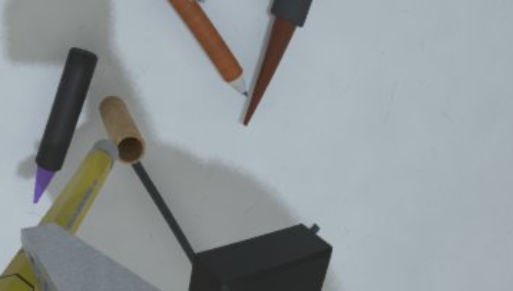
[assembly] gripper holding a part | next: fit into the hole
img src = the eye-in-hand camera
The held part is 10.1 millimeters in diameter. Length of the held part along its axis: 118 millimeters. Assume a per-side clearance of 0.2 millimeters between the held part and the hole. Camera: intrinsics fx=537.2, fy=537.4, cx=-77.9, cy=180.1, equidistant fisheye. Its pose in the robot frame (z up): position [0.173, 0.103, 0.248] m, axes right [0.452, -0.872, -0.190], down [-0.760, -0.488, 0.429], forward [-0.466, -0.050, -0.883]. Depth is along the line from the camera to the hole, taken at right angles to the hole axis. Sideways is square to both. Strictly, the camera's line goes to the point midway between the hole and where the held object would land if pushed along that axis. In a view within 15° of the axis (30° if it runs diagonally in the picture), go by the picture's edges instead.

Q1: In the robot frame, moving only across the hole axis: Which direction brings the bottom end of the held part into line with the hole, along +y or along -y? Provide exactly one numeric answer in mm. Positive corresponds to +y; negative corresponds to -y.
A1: -11

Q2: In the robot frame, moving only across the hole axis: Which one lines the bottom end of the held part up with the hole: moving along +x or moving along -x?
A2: +x

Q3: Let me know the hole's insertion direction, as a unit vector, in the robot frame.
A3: [0.00, 0.00, -1.00]

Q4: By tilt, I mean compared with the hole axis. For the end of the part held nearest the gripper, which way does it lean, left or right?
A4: left

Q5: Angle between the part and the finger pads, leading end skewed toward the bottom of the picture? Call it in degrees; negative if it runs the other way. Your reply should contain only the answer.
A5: +2

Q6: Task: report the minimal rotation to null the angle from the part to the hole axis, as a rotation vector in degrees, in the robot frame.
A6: [17, 10, 0]

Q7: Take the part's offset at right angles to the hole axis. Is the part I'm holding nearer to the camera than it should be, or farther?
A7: It's nearer than it should be.
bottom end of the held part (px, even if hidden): (106, 151)
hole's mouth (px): (130, 149)
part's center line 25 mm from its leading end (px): (90, 177)
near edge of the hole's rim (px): (125, 137)
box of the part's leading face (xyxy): [95, 140, 116, 161]
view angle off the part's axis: 24 degrees
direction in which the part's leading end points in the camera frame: [0.50, -0.39, 0.77]
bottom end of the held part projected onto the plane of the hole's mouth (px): (103, 141)
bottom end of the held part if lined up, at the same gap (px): (134, 159)
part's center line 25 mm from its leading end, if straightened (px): (115, 179)
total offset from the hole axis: 11 mm
